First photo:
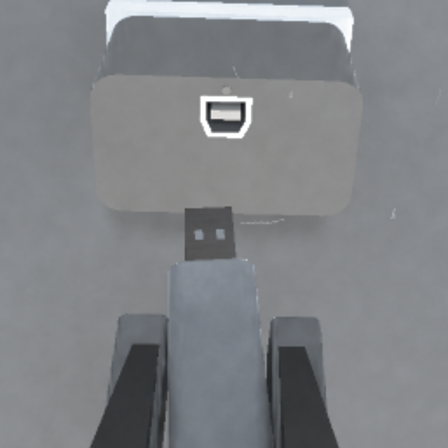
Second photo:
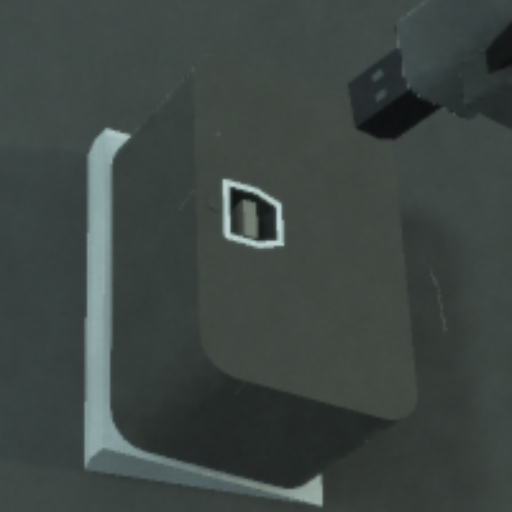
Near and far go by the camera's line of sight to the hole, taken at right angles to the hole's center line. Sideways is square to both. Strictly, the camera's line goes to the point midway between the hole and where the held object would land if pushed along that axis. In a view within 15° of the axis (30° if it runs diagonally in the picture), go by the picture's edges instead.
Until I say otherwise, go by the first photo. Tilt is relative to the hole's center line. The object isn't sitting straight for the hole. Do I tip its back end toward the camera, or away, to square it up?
Toward
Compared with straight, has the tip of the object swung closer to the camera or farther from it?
closer
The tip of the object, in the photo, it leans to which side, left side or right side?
left
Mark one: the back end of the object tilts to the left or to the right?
right
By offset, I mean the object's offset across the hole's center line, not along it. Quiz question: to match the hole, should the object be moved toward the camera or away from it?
Away from it
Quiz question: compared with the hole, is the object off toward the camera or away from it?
Toward it
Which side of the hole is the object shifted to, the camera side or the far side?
The camera side, 1 mm.
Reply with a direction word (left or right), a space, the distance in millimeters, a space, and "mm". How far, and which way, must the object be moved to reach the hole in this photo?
right 3 mm
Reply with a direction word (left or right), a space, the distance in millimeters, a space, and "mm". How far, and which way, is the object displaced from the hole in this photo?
left 3 mm
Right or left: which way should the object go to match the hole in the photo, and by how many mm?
Right, 3 mm
